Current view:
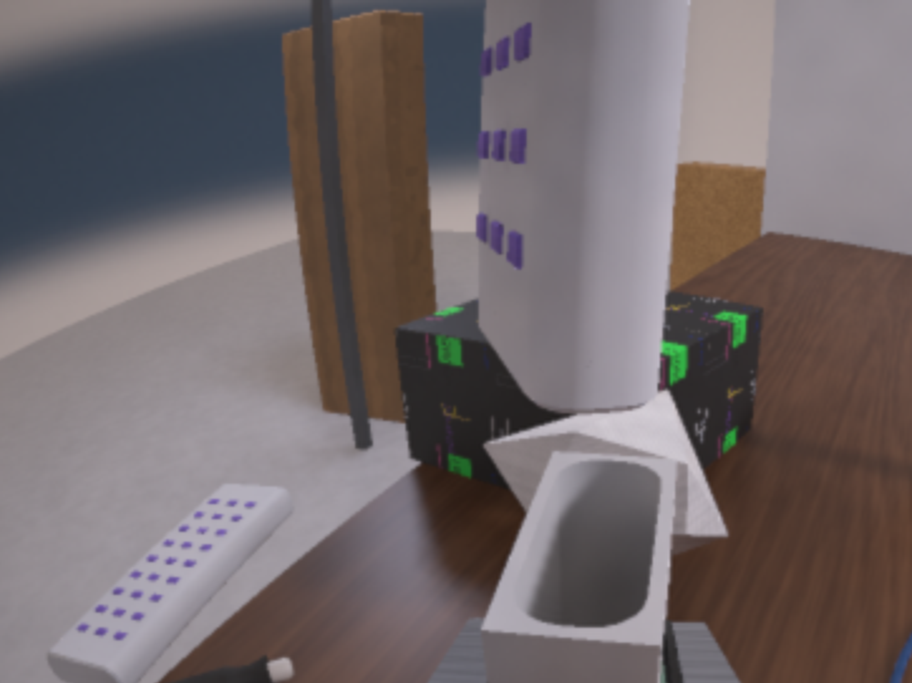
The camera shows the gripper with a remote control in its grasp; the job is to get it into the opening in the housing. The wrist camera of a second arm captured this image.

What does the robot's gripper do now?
Swing the remote control's back end 2° left, pivoting on its tip. Turn it 25° clockwise, as seen from its back end. Shift the remote control 6 mm right. Then guide it straight in.
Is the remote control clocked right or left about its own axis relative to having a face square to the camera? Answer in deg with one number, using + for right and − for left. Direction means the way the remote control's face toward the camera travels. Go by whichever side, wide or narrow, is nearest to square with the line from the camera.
15
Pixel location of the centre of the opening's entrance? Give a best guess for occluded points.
(596, 529)
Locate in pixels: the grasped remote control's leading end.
(555, 358)
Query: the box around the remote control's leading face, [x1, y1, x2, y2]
[486, 321, 646, 413]
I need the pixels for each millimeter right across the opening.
6.5
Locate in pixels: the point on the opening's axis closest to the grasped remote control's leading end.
(598, 358)
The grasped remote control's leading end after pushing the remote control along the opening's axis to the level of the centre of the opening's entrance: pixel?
(558, 527)
